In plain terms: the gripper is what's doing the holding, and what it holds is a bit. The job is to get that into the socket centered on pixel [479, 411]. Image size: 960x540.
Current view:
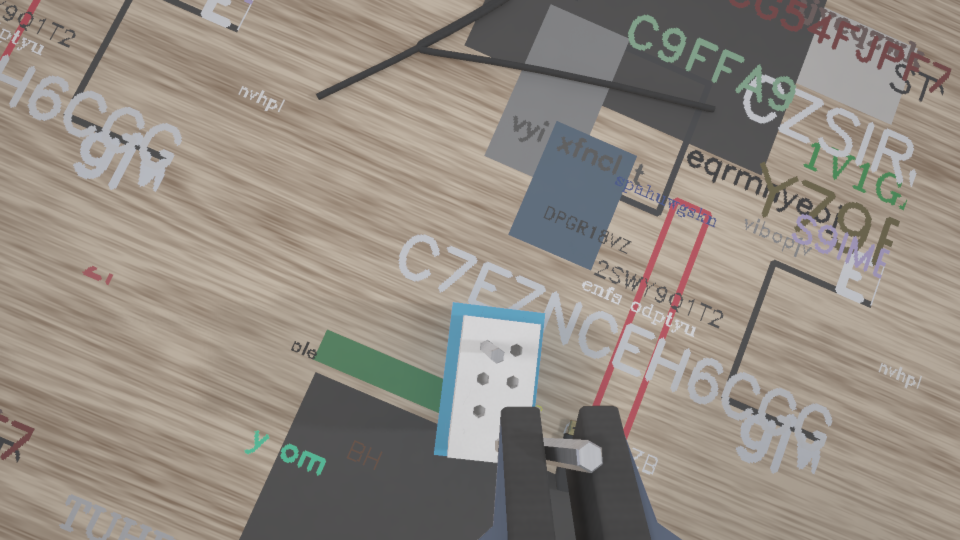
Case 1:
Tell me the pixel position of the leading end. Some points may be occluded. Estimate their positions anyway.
x=502, y=445

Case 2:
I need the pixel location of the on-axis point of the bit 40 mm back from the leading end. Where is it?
x=568, y=453

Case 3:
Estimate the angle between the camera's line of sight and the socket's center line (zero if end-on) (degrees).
10.4°

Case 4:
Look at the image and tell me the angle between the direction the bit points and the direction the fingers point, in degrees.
58.9°

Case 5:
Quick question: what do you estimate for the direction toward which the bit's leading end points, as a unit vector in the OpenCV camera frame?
[-0.21, 0.28, 0.94]

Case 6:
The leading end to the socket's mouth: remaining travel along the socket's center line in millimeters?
Can't tell exactly from nearly end-on: about 59 to 79 mm. A side view would settle it.

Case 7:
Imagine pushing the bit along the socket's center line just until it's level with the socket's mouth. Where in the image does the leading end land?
x=485, y=401

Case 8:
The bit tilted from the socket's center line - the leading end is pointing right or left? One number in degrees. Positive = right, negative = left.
-9.2

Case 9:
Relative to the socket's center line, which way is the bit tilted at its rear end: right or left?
right

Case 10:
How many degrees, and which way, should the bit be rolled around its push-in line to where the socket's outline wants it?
7.7° clockwise.

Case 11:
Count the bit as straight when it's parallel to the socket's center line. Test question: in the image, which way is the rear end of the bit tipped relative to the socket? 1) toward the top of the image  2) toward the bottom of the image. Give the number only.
1

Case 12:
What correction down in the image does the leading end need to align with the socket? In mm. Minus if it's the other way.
3

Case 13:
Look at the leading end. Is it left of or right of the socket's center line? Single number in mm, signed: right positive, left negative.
2

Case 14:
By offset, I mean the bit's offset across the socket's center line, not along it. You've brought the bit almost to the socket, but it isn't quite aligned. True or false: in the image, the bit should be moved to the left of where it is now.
True
